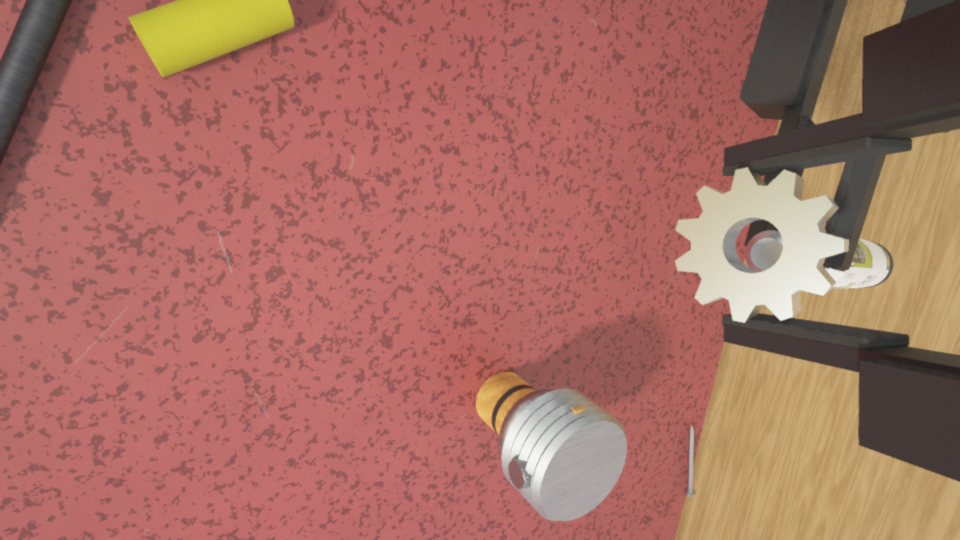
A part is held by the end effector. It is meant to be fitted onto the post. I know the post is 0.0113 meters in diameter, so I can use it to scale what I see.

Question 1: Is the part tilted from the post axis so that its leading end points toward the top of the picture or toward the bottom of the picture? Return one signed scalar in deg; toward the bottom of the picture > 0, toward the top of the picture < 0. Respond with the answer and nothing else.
-1.9
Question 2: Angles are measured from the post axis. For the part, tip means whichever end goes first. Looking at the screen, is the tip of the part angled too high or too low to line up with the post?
Too high
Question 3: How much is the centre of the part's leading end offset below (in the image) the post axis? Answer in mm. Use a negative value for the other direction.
-1.8
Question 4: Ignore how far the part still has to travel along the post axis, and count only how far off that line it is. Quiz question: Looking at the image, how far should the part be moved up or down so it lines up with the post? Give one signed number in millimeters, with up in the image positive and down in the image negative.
-1.8 mm
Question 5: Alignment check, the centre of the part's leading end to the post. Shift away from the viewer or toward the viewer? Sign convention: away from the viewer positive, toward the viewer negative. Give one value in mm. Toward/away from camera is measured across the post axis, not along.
0.8
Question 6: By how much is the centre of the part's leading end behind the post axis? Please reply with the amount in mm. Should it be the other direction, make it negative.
-0.8
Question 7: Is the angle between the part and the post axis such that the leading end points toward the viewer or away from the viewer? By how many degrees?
Away, 6.5°
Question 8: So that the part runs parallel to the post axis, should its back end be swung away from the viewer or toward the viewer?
Away
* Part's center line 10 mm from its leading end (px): (753, 245)
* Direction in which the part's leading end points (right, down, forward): [0.59, -0.04, 0.80]
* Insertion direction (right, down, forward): [0.68, 0.01, 0.74]
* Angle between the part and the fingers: 51.6°
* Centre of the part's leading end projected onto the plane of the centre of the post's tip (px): (772, 246)
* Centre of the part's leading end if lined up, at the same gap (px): (758, 252)
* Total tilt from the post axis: 6.8°
